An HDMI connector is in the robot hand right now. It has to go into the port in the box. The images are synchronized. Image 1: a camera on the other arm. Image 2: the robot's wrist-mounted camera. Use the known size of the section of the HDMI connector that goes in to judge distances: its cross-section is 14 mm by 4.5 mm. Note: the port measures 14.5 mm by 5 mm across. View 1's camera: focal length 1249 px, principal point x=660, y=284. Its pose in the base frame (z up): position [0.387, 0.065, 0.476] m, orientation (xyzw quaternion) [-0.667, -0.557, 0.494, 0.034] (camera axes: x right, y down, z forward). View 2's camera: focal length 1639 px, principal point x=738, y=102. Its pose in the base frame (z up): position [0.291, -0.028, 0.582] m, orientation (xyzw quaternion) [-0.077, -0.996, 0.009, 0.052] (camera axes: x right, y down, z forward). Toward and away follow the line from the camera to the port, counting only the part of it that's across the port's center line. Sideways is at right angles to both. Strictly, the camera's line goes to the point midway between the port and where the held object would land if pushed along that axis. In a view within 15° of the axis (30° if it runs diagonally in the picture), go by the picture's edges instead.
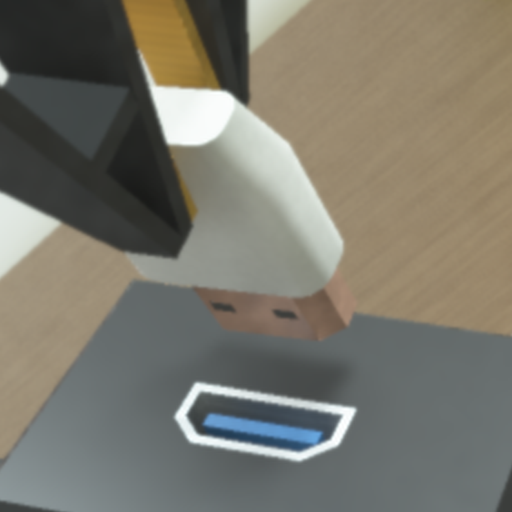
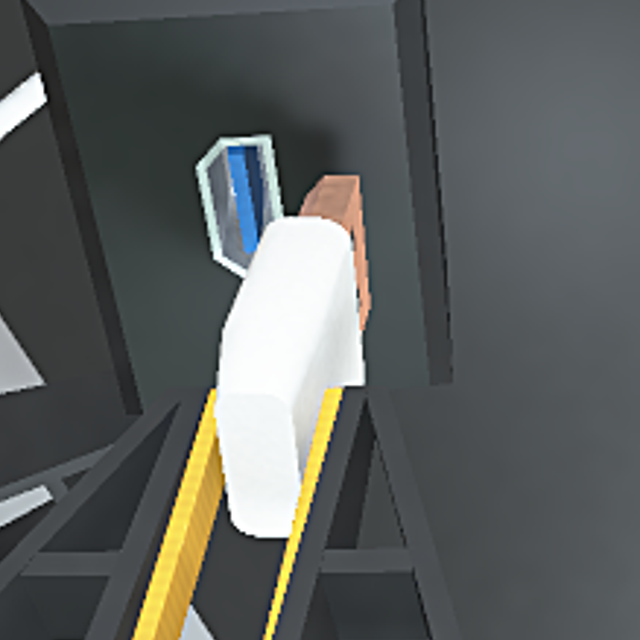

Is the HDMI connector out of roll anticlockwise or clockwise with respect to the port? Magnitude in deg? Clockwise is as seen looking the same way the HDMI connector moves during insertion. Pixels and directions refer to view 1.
1° clockwise
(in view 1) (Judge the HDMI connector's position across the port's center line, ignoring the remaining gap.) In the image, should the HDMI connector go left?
Yes
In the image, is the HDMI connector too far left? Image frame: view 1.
No
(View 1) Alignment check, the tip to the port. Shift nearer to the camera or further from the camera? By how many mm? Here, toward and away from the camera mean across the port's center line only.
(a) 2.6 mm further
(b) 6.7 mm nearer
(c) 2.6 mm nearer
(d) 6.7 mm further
b
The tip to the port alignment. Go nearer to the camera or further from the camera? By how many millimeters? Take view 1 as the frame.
6.7 mm nearer
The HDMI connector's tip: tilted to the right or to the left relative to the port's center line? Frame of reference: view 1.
Right
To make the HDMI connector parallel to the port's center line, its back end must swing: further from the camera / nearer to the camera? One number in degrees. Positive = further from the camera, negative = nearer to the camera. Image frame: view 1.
+5
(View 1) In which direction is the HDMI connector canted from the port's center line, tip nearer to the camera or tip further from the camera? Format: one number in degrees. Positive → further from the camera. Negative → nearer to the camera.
+5
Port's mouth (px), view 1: x=260, y=423
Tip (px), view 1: x=281, y=316
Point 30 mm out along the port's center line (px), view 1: x=162, y=172
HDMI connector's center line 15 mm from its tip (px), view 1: x=214, y=216
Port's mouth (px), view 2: x=243, y=210
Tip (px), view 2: x=338, y=240
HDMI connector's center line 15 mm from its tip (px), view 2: x=299, y=353
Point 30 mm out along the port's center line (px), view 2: x=218, y=468
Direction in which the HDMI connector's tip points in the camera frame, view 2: [0.00, -0.52, 0.85]
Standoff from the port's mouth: 5.5 mm
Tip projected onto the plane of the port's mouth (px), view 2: x=339, y=200
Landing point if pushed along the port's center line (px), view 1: x=294, y=355
